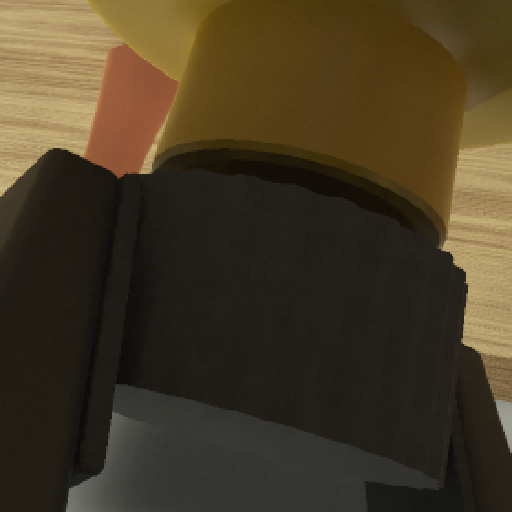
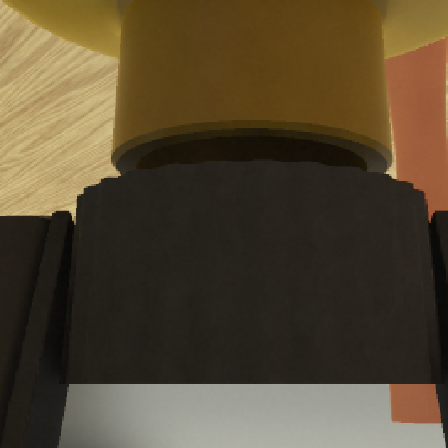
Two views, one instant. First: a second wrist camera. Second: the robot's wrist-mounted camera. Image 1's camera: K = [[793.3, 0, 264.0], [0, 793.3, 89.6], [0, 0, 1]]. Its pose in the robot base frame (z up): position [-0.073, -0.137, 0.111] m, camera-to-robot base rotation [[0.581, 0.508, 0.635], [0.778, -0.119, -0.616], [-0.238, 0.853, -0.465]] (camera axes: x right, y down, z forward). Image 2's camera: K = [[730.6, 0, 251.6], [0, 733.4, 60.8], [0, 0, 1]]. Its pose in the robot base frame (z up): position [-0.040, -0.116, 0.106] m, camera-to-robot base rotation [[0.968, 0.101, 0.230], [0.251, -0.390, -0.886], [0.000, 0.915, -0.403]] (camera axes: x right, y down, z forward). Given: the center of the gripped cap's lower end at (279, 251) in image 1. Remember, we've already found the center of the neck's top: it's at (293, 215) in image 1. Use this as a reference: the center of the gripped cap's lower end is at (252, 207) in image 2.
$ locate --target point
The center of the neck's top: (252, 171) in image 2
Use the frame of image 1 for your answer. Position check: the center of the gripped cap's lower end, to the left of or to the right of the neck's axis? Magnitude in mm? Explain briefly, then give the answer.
Leading end at (279, 251), neck at (293, 215)
Gap along the axis ≈ 3.1 mm
Pushed straight on, it lands at (287, 217)
Its miss has a component of 5.7 px to the left
Scale that way ≈ 11.89 px/mm
Offset = 5.7 / 11.89 = 0.5 mm
Answer: left, 0.5 mm

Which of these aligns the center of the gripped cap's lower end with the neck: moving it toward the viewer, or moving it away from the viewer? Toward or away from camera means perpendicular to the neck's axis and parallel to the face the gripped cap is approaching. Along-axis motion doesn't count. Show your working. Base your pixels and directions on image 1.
Image 1: leading end at (279, 251), neck at (293, 215)
Image 2: leading end at (252, 207), neck at (252, 171)
Let g be the gap along the axis, d the offset away from image 1's camera, and s the offset to the right in image 1
s ≈ -0.5 mm
In image 1 it looks 3.1 mm out along the axis: 0.94 g + 0.33 d = 3.1
In image 2 it looks 0.0 mm across the axis (right is positive): 0.58 d + 0.81 s = 0.0
Solving: g = 3.1 mm, d = 0.7 mm
Answer: toward
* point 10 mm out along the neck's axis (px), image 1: (265, 334)
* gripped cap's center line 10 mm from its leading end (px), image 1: (249, 374)
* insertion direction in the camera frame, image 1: [0.24, -0.85, 0.47]
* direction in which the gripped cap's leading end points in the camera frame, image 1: [0.24, -0.85, 0.47]
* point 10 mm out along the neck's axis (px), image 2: (252, 287)
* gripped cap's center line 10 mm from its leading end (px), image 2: (252, 326)
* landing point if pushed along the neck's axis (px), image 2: (252, 173)
